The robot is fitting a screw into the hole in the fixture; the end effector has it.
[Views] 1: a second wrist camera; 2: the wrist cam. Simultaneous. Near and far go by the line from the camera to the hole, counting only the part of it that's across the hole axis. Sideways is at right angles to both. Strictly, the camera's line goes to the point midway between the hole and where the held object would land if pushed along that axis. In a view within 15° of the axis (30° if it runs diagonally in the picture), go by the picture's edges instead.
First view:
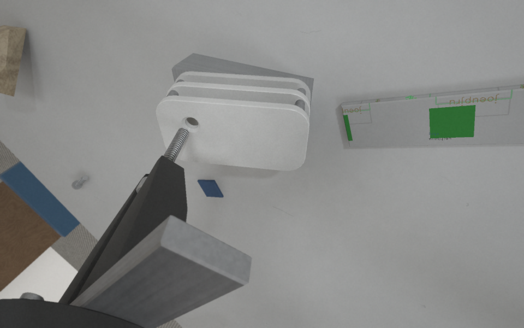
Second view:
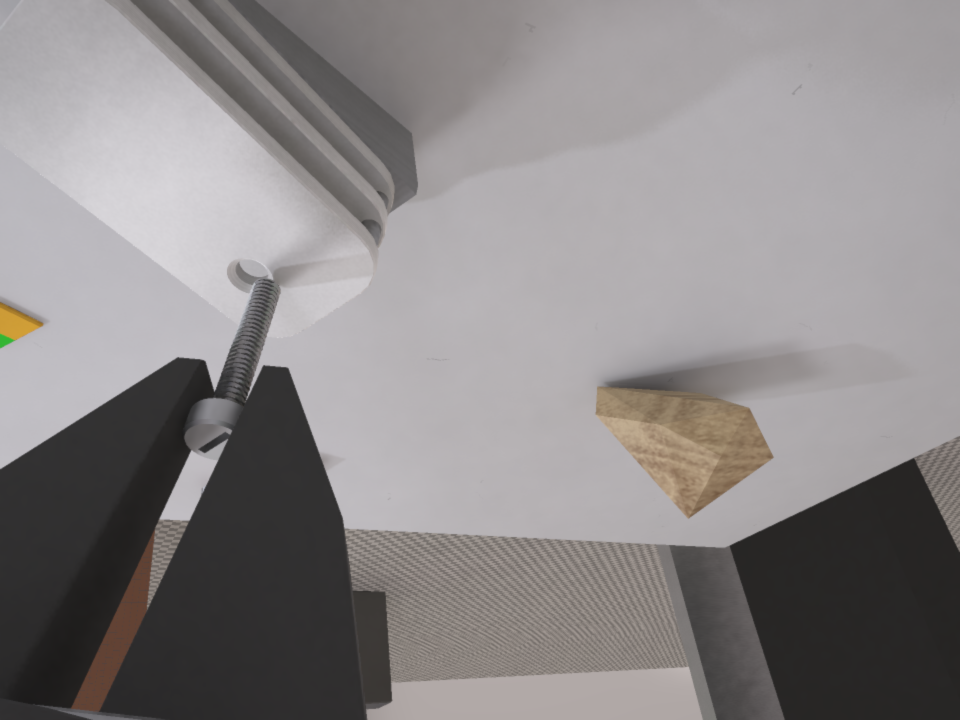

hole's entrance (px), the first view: [190, 124]
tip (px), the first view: [184, 131]
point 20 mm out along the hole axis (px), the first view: [177, 150]
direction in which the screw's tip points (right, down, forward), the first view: [0.17, -0.70, 0.70]
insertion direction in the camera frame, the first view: [0.14, -0.68, 0.72]
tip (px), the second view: [267, 287]
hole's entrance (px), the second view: [250, 276]
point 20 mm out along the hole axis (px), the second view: [222, 339]
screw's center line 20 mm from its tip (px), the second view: [245, 352]
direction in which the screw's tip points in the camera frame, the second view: [0.01, -0.70, 0.71]
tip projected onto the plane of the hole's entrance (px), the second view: [270, 280]
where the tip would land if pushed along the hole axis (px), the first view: [185, 128]
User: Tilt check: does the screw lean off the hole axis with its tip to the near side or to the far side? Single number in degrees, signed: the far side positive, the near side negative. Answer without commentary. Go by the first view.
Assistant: -2
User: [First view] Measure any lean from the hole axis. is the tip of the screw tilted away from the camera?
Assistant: no
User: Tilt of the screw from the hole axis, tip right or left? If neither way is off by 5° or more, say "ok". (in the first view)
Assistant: ok
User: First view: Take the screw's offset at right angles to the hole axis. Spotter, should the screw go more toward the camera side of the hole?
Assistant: Yes
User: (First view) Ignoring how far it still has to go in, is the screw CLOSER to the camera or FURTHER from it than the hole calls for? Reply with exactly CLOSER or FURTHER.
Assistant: FURTHER
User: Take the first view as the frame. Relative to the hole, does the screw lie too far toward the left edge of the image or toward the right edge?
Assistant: It lies too far toward the left edge.
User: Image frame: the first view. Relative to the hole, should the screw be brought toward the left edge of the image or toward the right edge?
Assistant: It should be brought toward the right edge.
